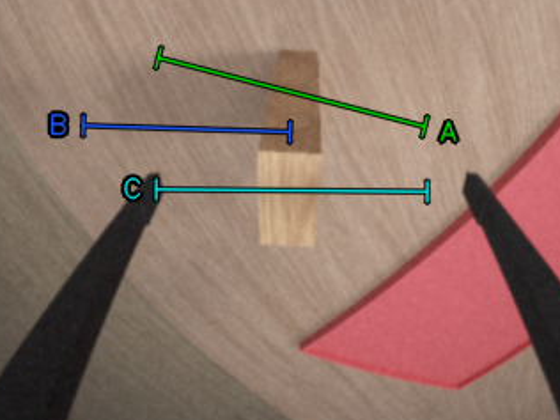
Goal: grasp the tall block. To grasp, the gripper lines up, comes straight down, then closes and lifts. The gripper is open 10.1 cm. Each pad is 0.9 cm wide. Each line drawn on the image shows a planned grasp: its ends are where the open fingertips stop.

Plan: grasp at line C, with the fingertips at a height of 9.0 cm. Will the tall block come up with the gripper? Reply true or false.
true
